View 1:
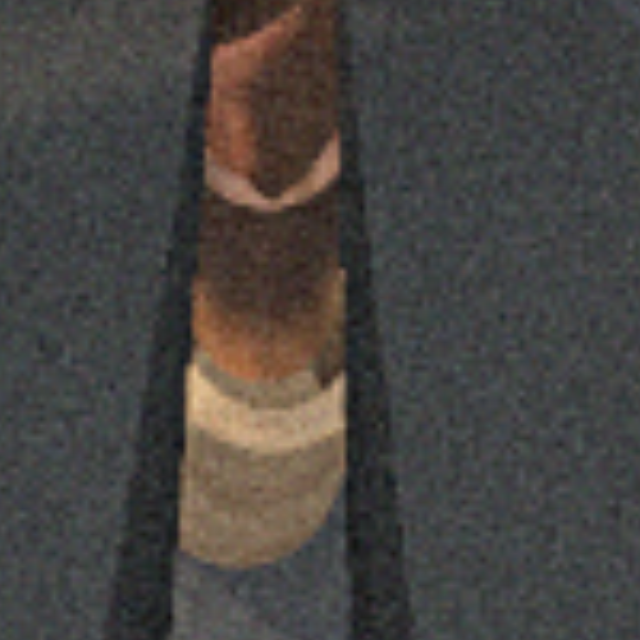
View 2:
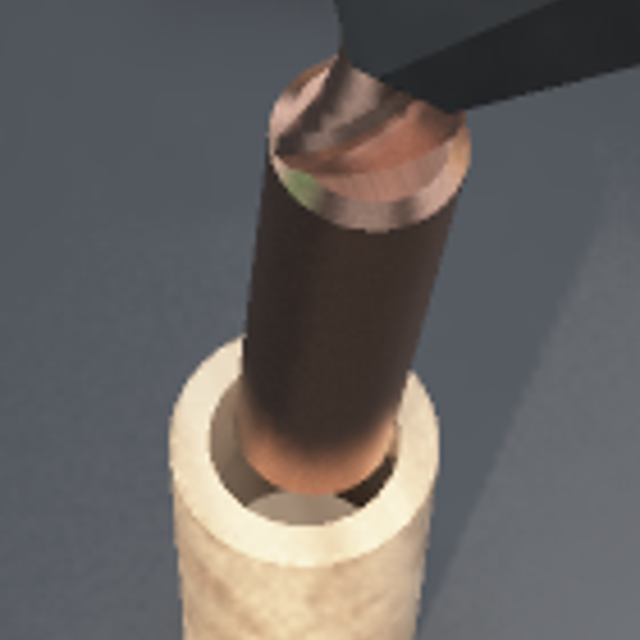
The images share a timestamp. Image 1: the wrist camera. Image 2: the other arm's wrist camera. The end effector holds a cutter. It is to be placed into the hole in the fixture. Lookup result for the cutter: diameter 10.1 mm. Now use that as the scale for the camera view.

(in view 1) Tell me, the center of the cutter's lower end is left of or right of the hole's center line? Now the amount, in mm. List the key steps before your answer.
Leading end at [262, 311], hole at [268, 320]
Gap along the axis ≈ 2.9 mm
Pushed straight in, it lands at [259, 325]
Its miss has a component of 8.0 px left
Scale that way ≈ 14.01 px/mm
Offset = 8.0 / 14.01 = 0.6 mm
Answer: Left, 0.6 mm
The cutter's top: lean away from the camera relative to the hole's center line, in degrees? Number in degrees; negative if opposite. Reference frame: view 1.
-4
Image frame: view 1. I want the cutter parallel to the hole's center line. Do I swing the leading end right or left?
Left
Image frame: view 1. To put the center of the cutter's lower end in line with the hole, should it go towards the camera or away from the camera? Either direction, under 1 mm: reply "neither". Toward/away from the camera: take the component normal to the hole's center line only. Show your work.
View 1: leading end at [262, 311], hole at [268, 320]
View 2: leading end at [312, 426], hole at [304, 438]
Let g be the gap along the axis, d the offset away from view 1's camera, and s the offset to the right in view 1
s ≈ -0.6 mm
In view 1 it looks 0.5 mm out along the axis: 0.33 g + 0.94 d = 0.5
In view 2 it looks 0.8 mm out along the axis: 0.44 g - 0.01 d + 0.9 s = 0.8
Solving: g = 3.0 mm, d = -0.5 mm
Answer: neither
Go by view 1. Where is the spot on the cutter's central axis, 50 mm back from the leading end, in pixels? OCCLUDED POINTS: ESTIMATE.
[268, 29]
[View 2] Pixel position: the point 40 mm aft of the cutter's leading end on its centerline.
[376, 108]
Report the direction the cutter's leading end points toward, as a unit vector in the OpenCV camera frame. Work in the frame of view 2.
[-0.11, 0.45, 0.89]
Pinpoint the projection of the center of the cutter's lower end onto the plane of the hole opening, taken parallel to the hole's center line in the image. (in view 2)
[312, 446]
